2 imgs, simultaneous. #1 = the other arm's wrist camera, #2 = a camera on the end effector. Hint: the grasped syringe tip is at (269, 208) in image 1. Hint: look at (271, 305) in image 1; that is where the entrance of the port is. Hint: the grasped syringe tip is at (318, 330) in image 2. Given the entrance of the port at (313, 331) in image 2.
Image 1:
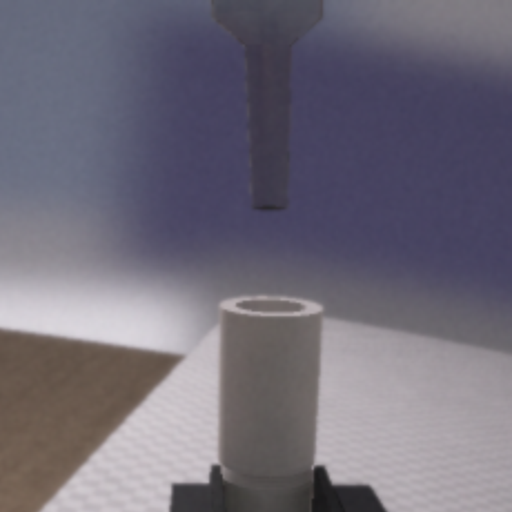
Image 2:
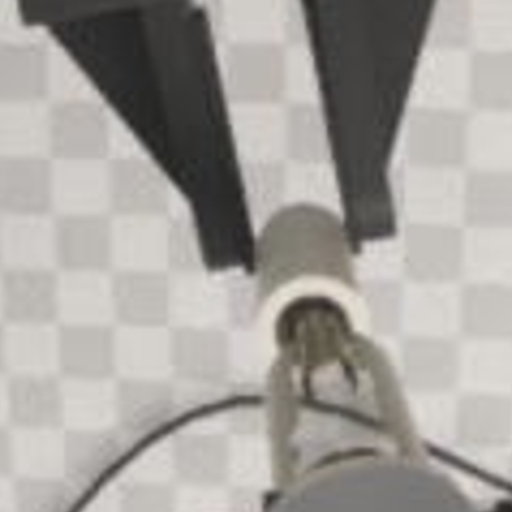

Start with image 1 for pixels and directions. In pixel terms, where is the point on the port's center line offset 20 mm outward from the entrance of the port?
(275, 122)

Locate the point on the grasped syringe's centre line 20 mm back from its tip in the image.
(267, 16)

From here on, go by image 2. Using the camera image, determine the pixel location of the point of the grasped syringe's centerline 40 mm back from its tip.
(351, 478)

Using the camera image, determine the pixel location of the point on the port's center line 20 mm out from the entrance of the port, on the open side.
(320, 397)

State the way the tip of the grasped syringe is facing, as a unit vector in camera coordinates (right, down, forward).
[-0.01, -0.38, 0.92]

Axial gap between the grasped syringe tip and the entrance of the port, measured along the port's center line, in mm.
11 mm

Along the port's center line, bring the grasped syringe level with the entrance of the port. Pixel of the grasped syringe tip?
(314, 297)

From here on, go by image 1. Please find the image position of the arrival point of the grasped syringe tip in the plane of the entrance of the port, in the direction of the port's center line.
(267, 311)

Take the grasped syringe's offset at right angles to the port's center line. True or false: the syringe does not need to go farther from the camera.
False

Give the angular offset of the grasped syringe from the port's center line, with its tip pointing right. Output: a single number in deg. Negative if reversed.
+1

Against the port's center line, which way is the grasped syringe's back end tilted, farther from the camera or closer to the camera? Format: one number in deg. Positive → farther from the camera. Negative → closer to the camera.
-2

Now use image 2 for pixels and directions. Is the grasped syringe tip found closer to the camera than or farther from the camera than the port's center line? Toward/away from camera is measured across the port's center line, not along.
Closer

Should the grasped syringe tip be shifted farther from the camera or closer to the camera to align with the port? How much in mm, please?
Farther, 3 mm

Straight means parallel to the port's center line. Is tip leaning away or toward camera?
away

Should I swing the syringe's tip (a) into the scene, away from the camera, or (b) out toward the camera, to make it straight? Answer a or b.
b

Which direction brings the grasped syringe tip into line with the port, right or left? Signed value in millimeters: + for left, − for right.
0

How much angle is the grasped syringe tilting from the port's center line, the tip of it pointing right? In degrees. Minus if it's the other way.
-1
